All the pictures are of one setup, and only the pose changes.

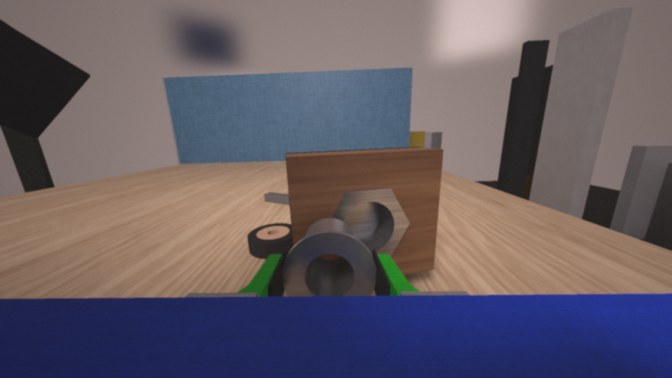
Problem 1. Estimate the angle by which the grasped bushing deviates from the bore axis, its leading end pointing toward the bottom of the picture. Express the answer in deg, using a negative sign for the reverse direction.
2
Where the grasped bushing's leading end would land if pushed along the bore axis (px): [327, 237]

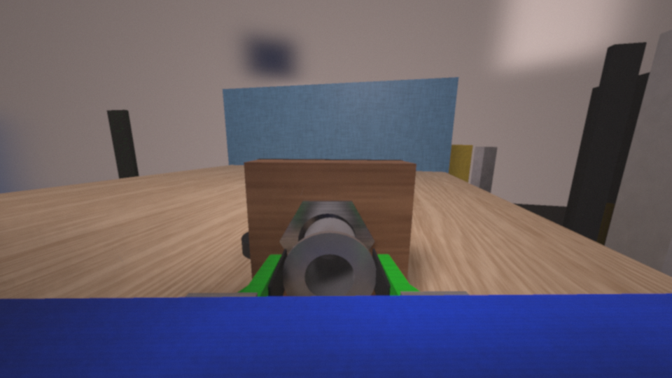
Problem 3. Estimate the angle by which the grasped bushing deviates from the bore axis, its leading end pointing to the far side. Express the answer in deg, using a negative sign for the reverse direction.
0
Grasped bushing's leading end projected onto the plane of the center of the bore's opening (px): [329, 239]

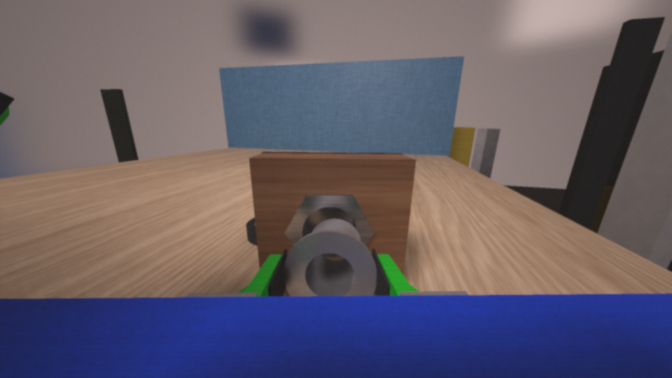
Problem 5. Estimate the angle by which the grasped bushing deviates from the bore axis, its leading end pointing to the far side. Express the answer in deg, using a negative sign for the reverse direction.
6
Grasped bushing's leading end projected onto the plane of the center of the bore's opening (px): [334, 233]

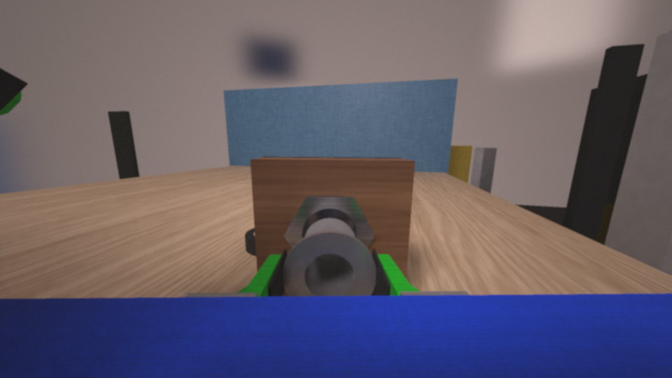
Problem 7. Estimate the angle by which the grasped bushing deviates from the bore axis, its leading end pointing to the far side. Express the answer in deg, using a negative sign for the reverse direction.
0
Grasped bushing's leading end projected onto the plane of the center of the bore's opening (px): [329, 235]

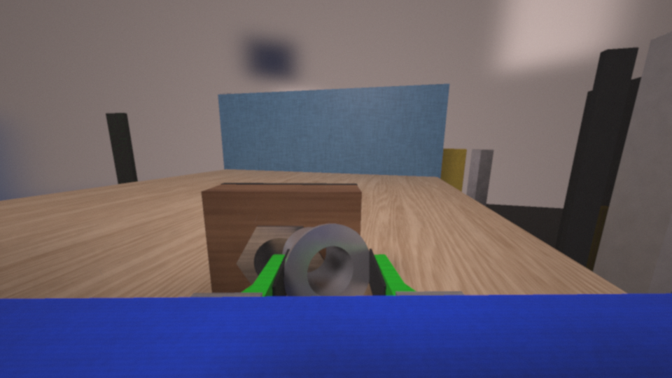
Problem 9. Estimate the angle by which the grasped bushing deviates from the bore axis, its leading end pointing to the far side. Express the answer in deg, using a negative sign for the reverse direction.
20
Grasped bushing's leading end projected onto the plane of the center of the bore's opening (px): [310, 242]

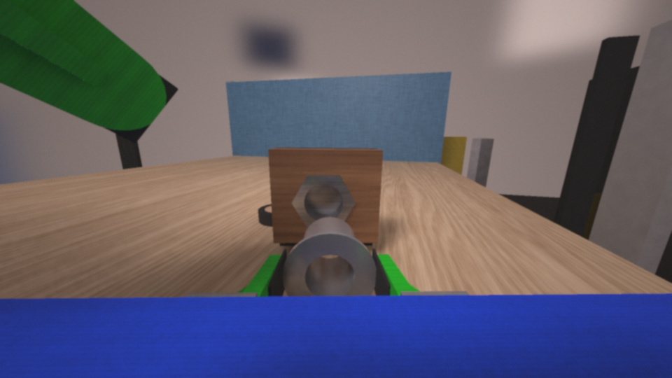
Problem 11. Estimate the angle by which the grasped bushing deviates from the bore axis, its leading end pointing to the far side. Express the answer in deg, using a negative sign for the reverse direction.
1
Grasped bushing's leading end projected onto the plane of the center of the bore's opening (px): [329, 204]
